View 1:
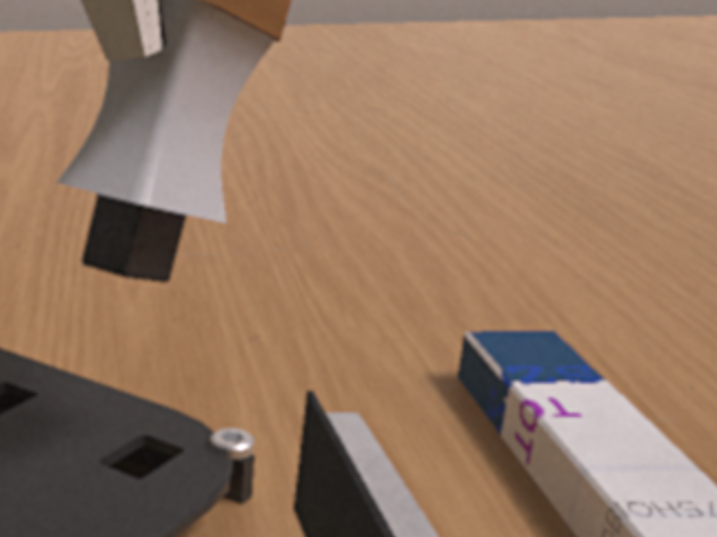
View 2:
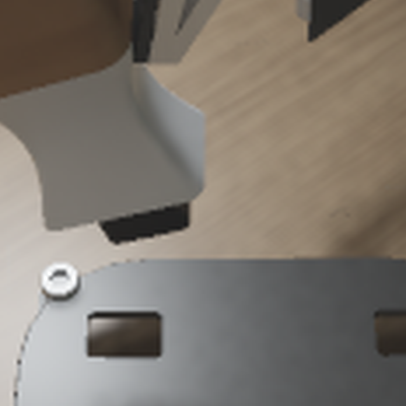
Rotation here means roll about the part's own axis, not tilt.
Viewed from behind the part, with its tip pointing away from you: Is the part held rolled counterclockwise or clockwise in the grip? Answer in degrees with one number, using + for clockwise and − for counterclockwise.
8

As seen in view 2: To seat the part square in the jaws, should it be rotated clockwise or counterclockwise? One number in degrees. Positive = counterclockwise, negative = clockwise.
8

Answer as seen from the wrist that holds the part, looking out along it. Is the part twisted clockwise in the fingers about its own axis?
Yes

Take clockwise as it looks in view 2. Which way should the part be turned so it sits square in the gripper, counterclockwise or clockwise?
Counterclockwise

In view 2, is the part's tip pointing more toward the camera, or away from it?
Away
